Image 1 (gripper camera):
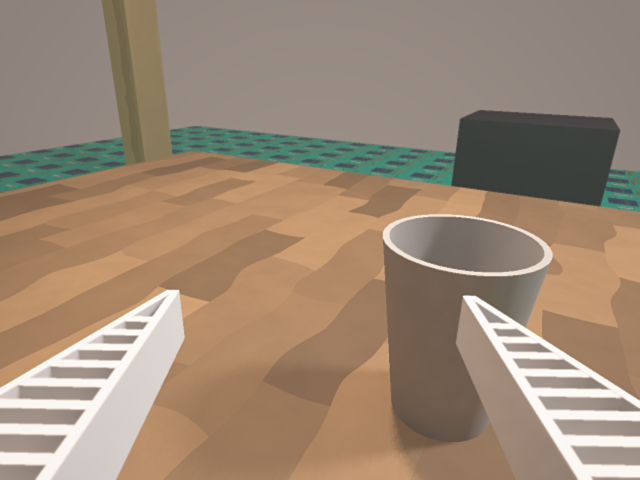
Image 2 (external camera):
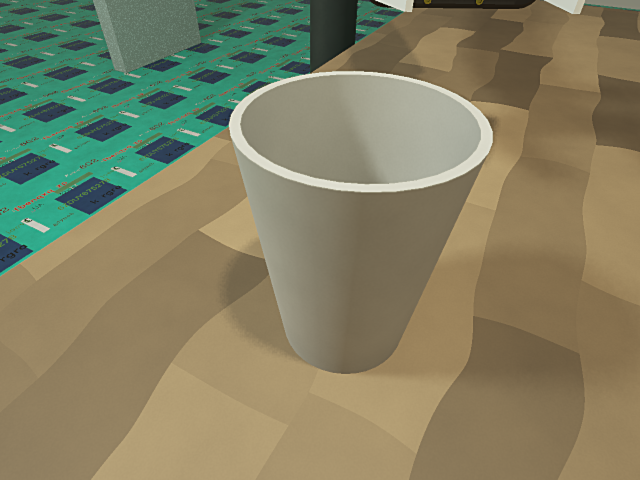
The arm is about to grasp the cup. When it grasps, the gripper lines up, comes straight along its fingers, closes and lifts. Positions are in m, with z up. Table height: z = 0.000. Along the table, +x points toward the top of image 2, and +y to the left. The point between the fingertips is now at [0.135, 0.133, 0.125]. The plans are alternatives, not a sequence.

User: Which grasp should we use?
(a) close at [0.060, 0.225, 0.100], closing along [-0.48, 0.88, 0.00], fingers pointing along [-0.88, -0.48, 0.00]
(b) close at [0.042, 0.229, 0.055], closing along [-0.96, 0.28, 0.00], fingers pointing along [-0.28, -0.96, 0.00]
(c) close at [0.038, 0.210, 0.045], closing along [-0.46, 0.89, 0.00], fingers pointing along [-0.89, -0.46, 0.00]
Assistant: (c)
